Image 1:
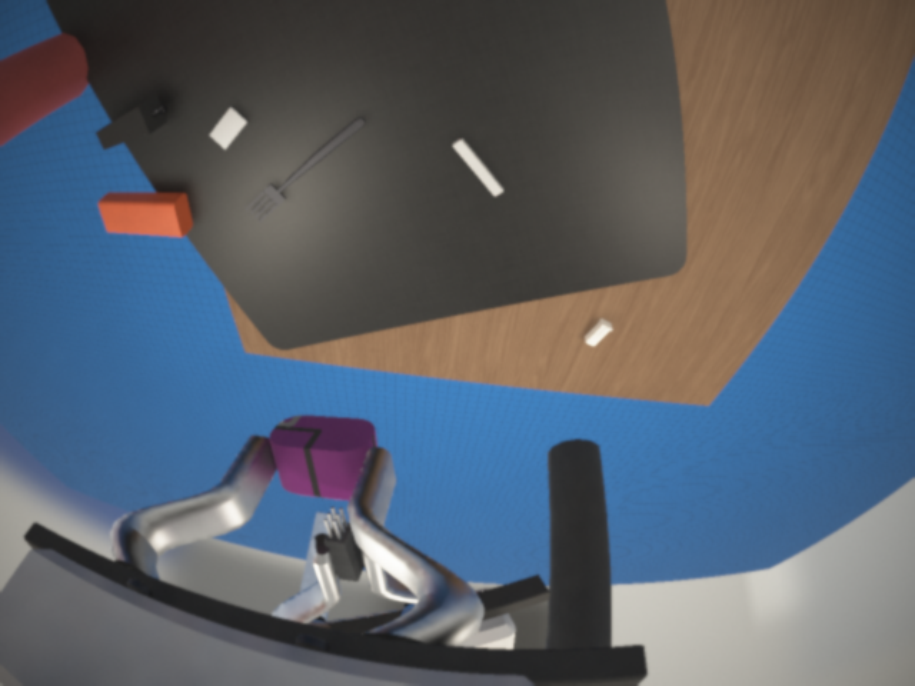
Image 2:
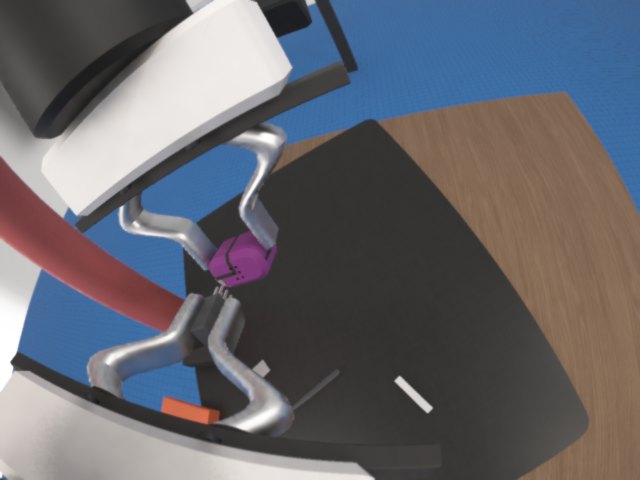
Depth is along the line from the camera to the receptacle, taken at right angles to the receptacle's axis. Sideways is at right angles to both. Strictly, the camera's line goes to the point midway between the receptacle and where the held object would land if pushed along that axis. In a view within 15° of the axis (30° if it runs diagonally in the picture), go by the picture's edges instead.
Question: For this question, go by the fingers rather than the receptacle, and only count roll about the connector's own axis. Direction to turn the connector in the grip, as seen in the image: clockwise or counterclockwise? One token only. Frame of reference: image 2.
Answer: clockwise

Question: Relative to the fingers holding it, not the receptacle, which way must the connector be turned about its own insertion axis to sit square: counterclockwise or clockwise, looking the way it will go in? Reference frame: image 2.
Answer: Clockwise

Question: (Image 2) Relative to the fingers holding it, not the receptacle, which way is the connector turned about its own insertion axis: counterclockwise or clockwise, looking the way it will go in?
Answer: Counterclockwise

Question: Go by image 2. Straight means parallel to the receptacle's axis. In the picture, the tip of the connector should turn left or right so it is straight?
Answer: right

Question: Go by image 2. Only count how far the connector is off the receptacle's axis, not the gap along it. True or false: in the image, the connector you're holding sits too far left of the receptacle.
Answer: True

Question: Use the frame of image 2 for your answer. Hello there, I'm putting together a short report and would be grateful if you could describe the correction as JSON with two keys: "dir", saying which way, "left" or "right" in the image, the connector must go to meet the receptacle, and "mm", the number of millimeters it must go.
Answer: {"dir": "right", "mm": 1.0}

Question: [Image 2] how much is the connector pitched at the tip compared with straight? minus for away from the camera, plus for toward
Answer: -4°

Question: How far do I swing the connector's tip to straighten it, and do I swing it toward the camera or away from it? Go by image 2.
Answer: 4°, toward the camera

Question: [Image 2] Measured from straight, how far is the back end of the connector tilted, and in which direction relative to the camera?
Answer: 4°, toward the camera

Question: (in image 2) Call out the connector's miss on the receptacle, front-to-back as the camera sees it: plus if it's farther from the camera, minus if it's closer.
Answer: +1.3 mm
